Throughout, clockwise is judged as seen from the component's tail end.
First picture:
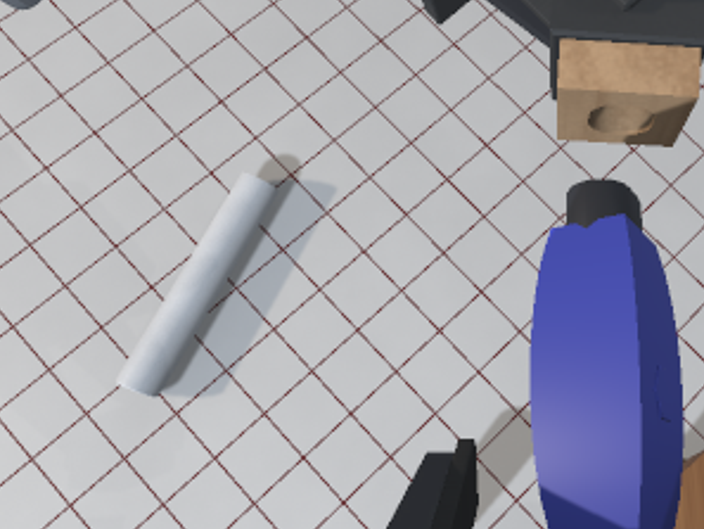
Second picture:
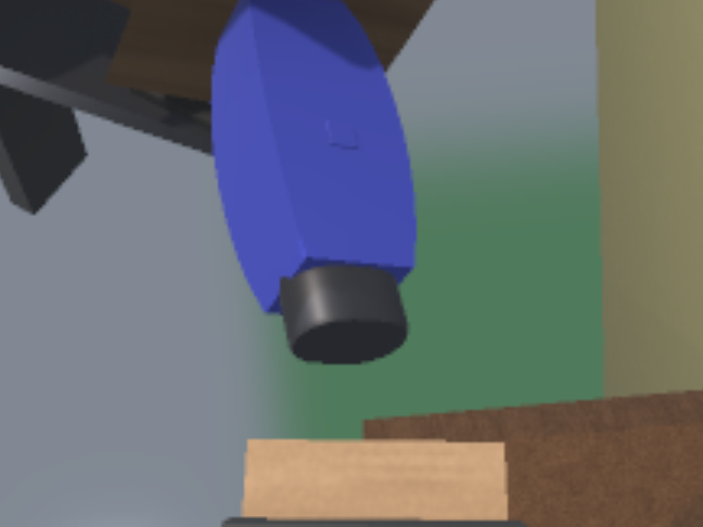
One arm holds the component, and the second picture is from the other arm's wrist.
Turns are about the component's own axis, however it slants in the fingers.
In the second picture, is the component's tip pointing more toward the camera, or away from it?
Toward
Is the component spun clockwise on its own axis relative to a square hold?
No
